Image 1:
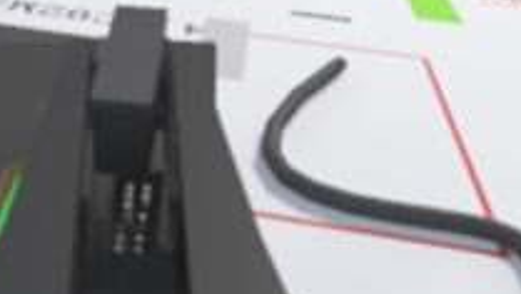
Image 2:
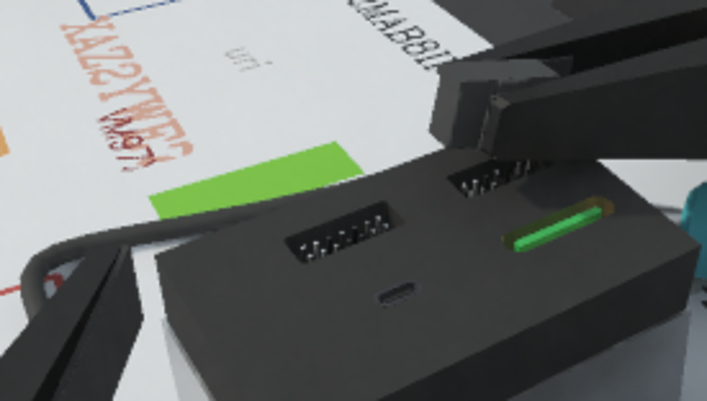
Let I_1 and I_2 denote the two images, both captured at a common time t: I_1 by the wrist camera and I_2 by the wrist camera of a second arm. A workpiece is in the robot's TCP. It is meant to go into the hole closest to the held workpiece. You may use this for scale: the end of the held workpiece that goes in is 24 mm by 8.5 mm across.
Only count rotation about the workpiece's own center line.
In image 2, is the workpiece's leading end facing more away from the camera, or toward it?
away
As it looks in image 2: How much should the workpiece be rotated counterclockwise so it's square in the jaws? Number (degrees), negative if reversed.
7
